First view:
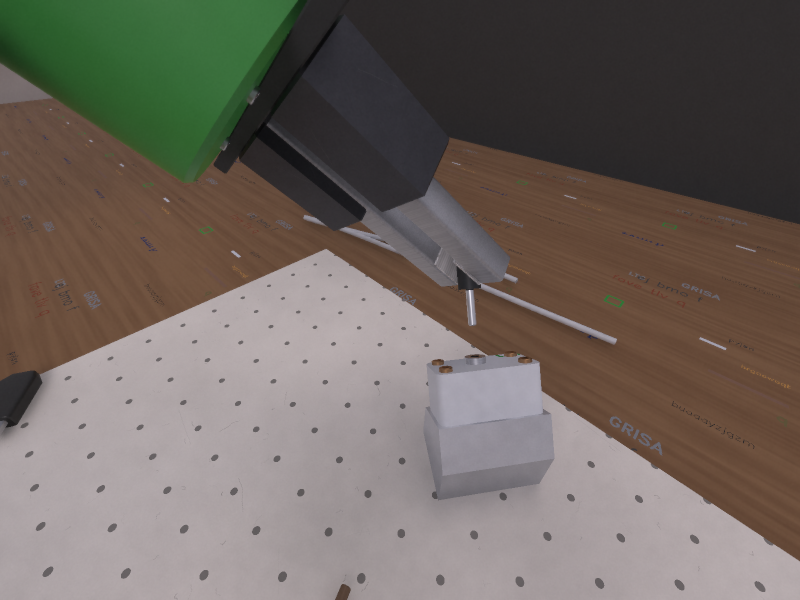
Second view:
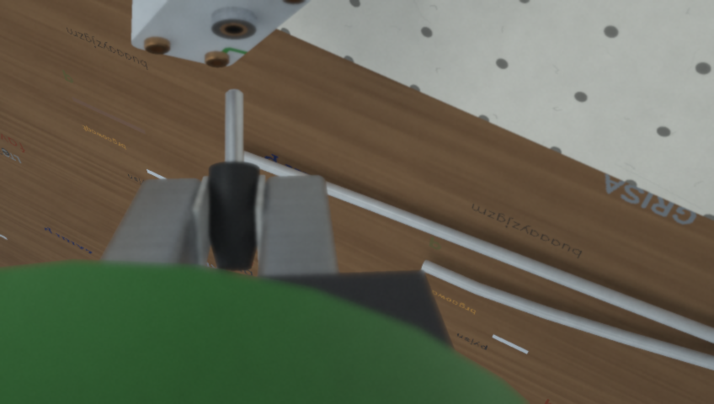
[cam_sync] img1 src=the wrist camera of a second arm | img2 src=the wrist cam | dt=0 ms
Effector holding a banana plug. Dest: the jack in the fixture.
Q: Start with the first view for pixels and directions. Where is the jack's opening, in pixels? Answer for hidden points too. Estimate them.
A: (475, 356)
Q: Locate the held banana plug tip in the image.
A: (472, 325)
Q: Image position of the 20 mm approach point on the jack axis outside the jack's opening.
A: (471, 315)
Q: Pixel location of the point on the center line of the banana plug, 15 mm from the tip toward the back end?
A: (470, 294)
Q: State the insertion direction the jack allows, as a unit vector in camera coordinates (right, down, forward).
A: [0.09, 1.00, 0.03]
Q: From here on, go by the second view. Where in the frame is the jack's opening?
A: (233, 29)
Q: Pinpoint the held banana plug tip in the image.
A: (234, 91)
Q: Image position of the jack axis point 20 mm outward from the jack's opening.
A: (234, 111)
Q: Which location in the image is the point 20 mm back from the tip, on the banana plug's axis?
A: (234, 177)
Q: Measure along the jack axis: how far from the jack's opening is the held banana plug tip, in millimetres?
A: 15 mm
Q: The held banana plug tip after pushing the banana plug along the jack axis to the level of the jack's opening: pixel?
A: (233, 29)
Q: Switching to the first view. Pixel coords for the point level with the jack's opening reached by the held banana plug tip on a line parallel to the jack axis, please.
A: (475, 356)
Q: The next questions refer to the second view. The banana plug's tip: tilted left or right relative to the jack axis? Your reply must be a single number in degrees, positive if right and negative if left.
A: 0
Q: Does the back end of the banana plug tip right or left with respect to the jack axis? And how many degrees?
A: 0 deg
